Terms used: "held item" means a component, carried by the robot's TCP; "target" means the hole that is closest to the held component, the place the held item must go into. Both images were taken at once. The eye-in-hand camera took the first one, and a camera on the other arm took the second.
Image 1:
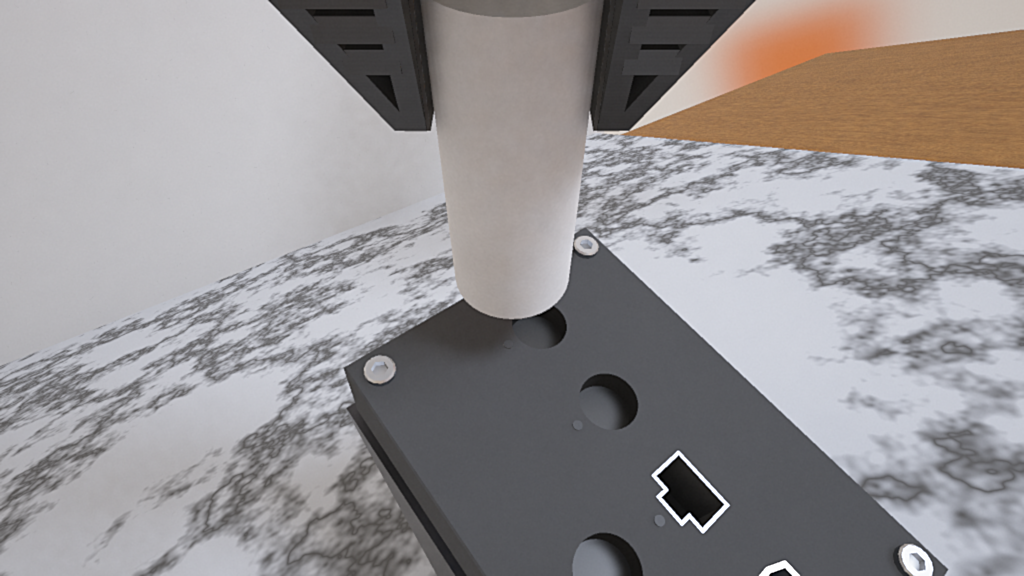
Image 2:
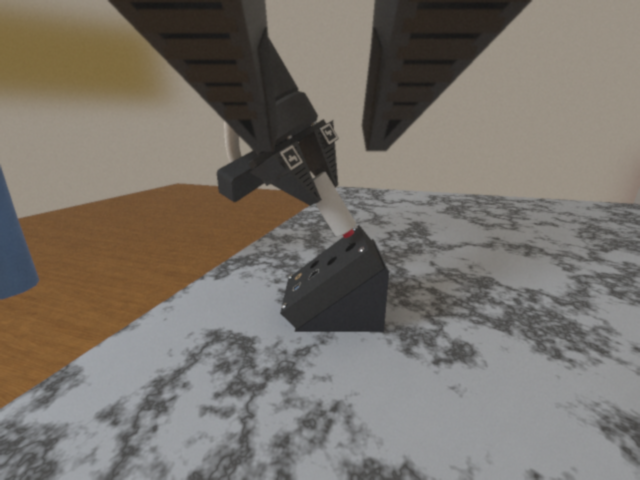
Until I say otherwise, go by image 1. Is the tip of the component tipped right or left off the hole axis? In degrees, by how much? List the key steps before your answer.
Tip at [512, 294]
50 mm back along its center line: [512, 69]
If it were straight, that would be at [552, 87]
The difference has a component of 44.9 px left
At about 7.27 px/mm, that's 44.9 / 7.27 = 6.2 mm
Its rear end leans asin(6.2 / 50) = 7° that way, so its tip points right
Final answer: right, 7 degrees
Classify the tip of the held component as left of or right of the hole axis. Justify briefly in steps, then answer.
Tip at [512, 294], hole at [539, 324]
Gap along the axis ≈ 9.2 mm
Pushed straight in, it lands at [507, 316]
Its miss has a component of 32.9 px left
Scale that way ≈ 4.43 px/mm
Offset = 32.9 / 4.43 = 7.4 mm
Final answer: left
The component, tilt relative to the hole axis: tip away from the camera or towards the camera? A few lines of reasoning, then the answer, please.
If it were straight, the component would be seen about 35° from end-on
It's seen about 39° from end-on
Its rear end leans 39 - 35 = 4° away from the camera, so its tip points towards the camera
Final answer: towards
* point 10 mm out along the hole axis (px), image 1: [546, 300]
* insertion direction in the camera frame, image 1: [-0.11, 0.57, 0.82]
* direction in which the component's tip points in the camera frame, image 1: [0.00, 0.64, 0.77]
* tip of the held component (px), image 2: [349, 234]
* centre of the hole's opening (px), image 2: [350, 247]
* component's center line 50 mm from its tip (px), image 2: [321, 189]
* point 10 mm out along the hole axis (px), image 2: [344, 239]
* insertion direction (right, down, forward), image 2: [0.63, 0.73, 0.26]
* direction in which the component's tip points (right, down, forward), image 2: [0.53, 0.81, 0.26]
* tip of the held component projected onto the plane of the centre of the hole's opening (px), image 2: [354, 241]
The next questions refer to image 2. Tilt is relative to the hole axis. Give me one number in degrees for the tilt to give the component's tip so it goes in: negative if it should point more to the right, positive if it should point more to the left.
-8°
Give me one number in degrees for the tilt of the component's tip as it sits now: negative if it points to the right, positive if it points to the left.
+8°
